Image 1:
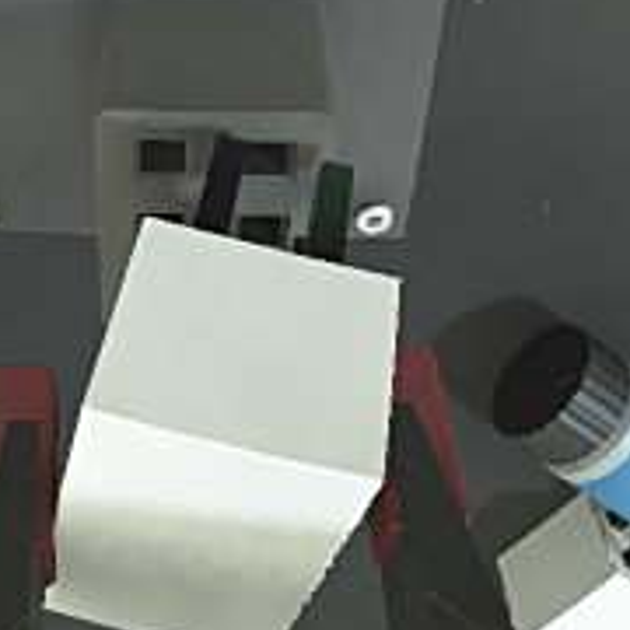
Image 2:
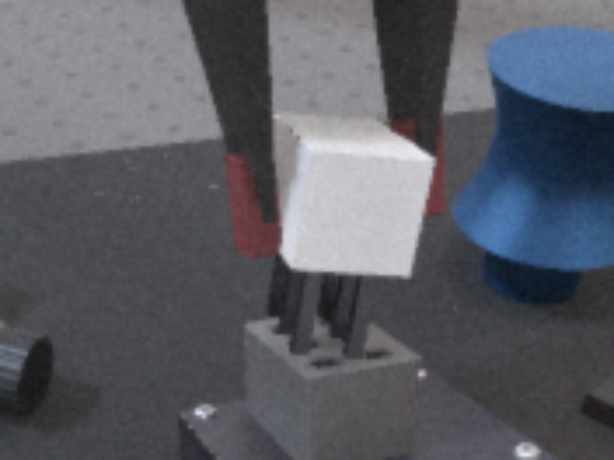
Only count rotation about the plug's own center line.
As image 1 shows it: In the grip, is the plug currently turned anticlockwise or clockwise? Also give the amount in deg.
clockwise, 11°
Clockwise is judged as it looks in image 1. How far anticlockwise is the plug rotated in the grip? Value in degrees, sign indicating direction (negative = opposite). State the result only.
-11
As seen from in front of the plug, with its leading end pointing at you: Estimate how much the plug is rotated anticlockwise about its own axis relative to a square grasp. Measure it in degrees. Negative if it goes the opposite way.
11
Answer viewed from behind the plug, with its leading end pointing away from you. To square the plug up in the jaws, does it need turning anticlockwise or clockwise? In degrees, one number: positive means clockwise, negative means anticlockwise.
-11
